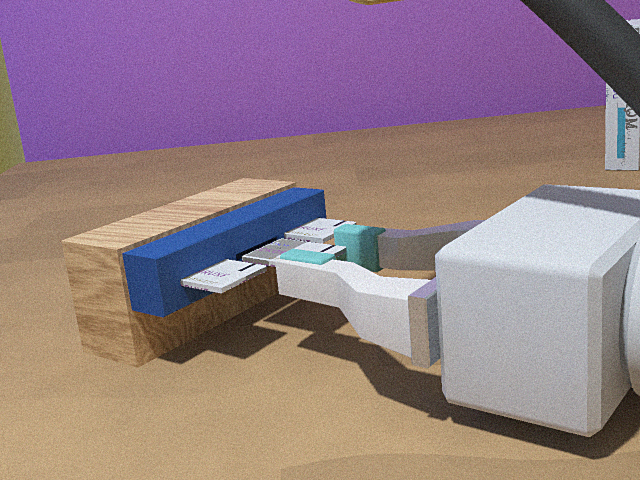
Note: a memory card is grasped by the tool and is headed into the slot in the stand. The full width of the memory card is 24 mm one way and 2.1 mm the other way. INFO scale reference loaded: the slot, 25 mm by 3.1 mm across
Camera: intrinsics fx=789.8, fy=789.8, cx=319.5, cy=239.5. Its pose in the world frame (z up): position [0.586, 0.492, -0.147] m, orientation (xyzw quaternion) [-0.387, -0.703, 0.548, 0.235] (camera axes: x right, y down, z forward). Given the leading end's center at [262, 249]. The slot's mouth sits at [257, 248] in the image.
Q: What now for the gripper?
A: It's lined up and straight, so slide it straight in.

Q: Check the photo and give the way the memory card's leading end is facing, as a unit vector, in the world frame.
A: [0.00, -1.00, 0.00]

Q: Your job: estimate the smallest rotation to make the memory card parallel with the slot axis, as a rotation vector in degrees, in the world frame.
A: [0, 0, 0]

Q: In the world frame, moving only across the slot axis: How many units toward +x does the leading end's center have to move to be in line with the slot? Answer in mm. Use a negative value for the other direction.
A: 0.0

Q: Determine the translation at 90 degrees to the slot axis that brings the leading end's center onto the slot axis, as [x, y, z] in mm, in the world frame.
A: [0.0, 0.0, 0.2]
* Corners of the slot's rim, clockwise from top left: [235, 254], [277, 235], [278, 243], [236, 262]
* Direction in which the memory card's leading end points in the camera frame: [-0.80, -0.10, 0.59]
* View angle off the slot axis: 50°
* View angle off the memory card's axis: 50°
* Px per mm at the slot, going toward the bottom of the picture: 2.5
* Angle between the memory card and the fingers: 0°
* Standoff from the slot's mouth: 2.3 mm
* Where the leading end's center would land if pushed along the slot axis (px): [257, 249]
